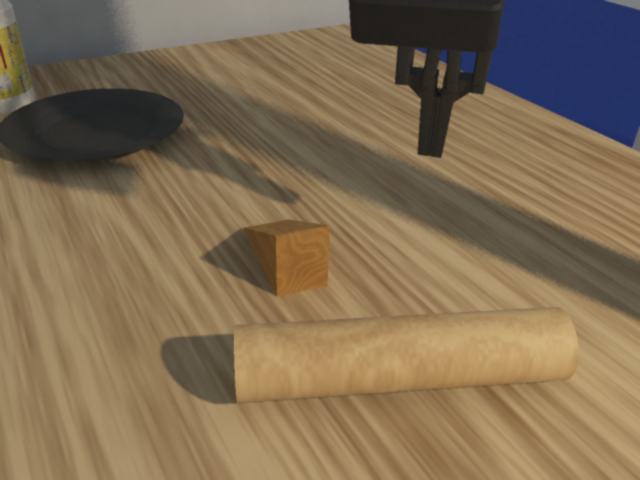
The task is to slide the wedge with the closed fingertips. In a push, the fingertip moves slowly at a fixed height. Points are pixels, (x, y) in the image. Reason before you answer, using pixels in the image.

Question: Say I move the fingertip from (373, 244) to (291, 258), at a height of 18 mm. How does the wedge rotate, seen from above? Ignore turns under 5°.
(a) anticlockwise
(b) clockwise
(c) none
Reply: Center of mass: (288, 247)
Looking along the push, its line passes 16 mm left of the center of mass.
Pushing on the left turns it clockwise.
Answer: b
